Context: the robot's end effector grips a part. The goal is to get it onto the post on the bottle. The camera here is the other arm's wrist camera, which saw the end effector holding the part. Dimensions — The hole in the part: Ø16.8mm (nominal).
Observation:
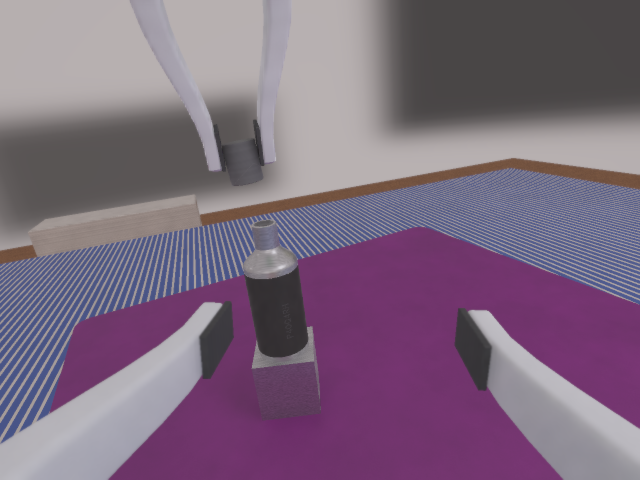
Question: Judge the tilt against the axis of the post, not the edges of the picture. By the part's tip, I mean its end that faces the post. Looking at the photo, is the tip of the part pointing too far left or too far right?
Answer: It's pointing too far right.
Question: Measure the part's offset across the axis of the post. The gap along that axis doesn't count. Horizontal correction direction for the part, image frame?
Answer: right
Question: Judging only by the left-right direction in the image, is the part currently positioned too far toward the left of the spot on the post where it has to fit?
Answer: Yes
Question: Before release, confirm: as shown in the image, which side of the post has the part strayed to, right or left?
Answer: Left
